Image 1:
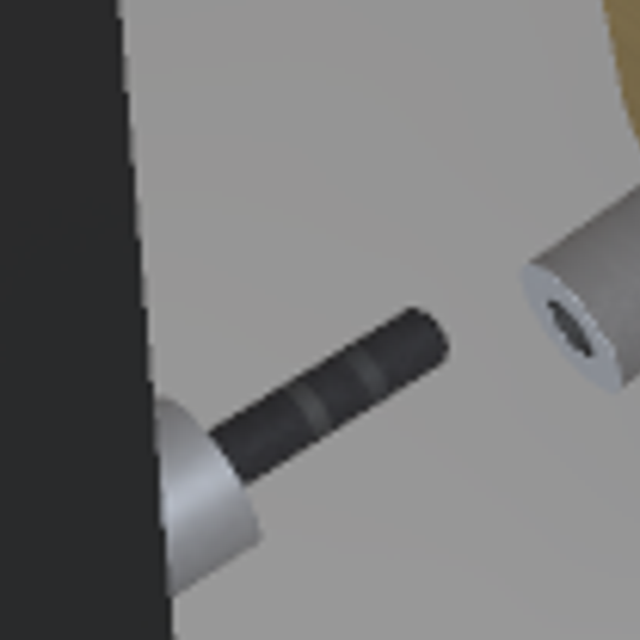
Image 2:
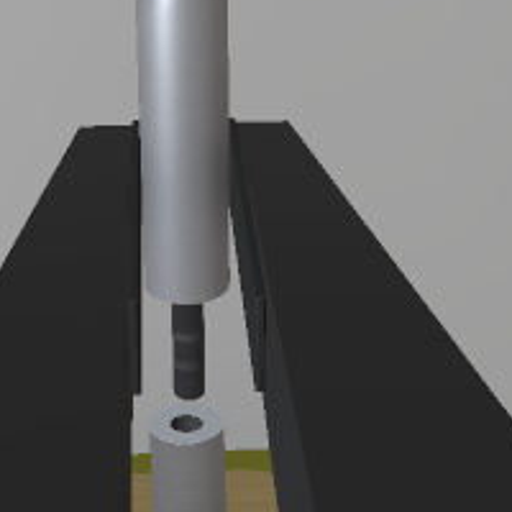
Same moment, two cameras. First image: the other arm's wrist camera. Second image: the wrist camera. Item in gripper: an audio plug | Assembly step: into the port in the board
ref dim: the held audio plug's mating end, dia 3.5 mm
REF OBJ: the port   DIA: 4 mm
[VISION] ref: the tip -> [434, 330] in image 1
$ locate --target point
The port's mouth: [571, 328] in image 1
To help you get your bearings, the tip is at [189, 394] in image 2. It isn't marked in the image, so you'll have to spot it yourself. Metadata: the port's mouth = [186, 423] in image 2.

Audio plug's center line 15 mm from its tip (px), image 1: [190, 481]
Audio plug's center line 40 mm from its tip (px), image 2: [182, 52]
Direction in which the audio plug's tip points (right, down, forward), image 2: [0.02, 0.93, 0.36]
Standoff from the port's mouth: 7.7 mm
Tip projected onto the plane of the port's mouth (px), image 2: [191, 455]
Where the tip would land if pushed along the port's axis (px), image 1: [549, 250]
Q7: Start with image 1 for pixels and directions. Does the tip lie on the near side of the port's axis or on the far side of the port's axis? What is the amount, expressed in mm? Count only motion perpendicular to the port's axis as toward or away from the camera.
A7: Near side, 5.5 mm
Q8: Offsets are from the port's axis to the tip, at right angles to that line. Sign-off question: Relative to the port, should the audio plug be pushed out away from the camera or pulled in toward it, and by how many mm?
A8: Out away from the camera, 5.5 mm
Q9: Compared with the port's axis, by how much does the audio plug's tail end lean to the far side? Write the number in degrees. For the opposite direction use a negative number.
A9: -3
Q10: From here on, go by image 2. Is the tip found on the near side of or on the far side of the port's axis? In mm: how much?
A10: Near side, 6.9 mm
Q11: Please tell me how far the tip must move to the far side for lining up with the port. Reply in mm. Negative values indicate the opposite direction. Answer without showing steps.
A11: 6.9
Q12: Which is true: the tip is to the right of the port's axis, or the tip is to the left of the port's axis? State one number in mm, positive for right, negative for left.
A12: 0.4
